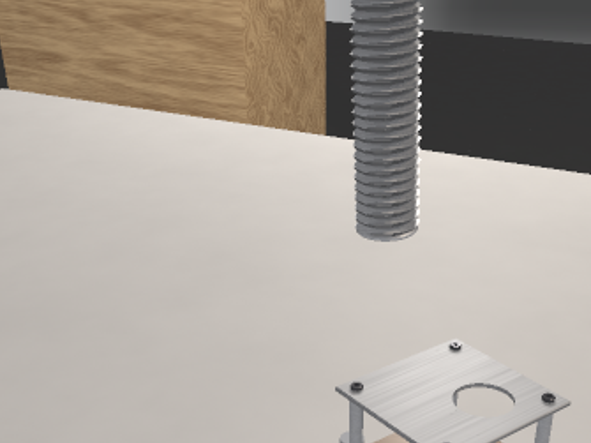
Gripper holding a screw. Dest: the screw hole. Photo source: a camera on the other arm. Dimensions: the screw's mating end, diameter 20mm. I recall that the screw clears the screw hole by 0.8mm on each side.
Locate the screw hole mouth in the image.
[483, 399]

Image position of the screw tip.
[386, 229]

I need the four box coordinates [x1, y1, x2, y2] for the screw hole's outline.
[452, 383, 515, 417]

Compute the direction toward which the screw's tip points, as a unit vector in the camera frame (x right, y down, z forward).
[0.05, 0.83, 0.55]

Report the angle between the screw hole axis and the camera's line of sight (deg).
58 degrees

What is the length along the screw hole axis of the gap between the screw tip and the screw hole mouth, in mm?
62.9 mm

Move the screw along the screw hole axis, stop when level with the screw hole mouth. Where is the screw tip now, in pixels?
[381, 400]

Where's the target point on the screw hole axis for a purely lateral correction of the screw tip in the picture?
[501, 228]

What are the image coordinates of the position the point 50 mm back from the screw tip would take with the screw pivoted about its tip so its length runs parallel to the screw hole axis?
[392, 60]

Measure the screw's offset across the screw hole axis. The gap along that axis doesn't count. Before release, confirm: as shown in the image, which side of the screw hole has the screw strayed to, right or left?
Left

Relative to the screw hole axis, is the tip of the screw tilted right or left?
right

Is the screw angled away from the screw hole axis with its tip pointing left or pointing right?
right

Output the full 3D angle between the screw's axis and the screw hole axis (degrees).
2 degrees
